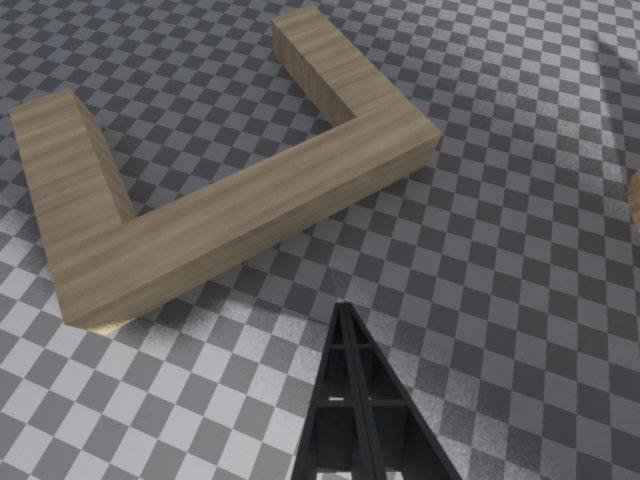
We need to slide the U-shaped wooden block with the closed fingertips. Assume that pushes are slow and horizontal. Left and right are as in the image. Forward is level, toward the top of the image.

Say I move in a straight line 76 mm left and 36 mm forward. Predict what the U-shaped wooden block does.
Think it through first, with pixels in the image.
The push goes from (342, 320) to (164, 236).
In the image, it goes mostly left.
The center of mass is at (240, 157).
The push's line passes below the center of mass.
Pushing left, below the center of mass, turns it clockwise.
Answer: It slides, and turns clockwise by about 15° (seen from above).

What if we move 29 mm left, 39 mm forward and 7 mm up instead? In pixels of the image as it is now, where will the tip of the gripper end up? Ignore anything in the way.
(270, 223)

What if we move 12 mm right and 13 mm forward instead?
(371, 288)
